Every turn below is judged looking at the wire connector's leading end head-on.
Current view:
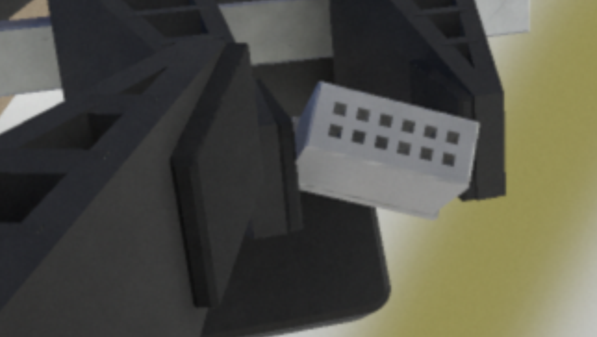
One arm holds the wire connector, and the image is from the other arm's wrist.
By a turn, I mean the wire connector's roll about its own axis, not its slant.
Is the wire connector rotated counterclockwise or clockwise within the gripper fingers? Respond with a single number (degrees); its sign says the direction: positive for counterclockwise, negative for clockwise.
-22.9

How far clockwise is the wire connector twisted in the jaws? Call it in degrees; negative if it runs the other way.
22.9
